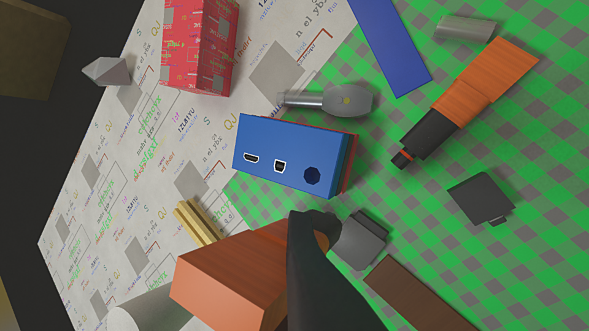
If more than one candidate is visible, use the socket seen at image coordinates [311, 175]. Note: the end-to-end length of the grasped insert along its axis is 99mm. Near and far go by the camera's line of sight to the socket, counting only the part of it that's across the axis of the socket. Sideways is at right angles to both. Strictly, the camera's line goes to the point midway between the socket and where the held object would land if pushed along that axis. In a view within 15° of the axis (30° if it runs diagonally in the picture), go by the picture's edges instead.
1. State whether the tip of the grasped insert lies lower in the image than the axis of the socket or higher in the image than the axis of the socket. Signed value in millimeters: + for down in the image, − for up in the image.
32

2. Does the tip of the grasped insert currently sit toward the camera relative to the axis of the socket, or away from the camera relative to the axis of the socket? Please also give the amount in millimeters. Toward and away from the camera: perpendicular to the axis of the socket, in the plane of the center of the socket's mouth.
toward, 4 mm

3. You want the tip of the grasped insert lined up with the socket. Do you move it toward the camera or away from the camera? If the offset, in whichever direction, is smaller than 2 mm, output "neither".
away

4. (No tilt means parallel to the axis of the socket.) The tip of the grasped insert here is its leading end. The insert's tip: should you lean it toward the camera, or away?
toward

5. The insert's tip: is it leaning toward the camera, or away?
away

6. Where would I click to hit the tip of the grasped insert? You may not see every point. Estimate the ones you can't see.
(329, 220)

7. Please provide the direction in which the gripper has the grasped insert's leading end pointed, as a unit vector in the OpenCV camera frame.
[0.42, 0.01, 0.91]

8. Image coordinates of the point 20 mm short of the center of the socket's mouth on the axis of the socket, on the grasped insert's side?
(300, 179)

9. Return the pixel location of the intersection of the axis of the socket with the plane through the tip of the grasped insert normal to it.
(300, 179)

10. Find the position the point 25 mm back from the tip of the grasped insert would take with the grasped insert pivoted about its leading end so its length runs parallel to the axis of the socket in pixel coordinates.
(315, 234)

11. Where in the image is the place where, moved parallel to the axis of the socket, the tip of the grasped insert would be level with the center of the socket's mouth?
(338, 212)
